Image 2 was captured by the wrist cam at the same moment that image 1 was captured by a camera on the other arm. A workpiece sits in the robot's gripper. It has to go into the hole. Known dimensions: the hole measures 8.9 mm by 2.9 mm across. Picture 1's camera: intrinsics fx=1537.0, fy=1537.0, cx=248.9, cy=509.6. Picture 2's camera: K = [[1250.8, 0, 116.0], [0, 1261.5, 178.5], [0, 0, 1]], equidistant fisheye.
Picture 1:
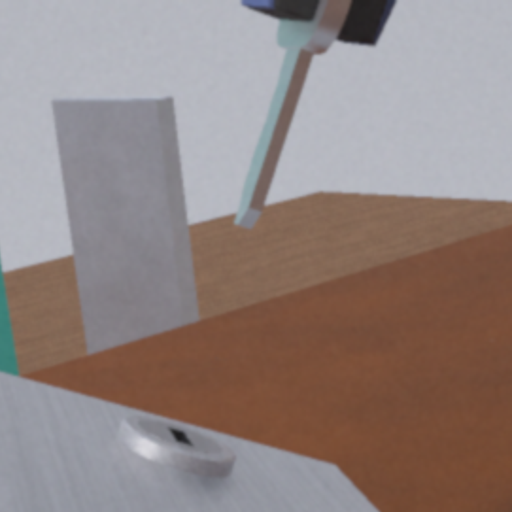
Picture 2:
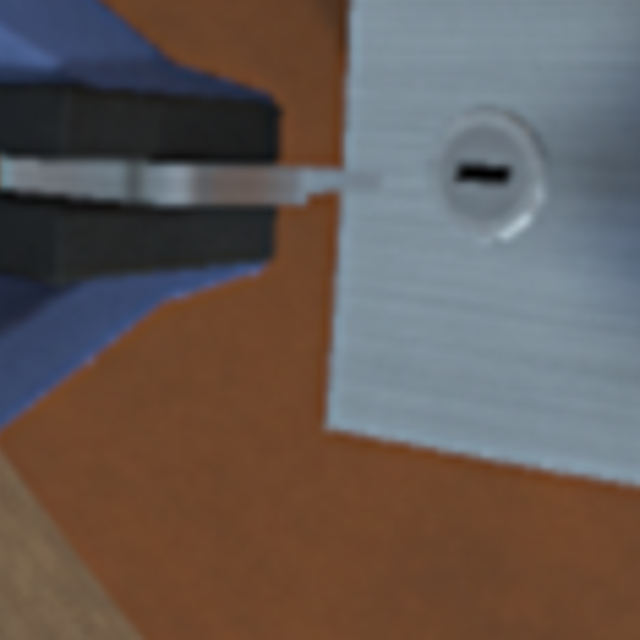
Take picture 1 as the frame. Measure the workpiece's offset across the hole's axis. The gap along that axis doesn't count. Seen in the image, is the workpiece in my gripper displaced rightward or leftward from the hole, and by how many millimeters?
Leftward, 1.1 mm
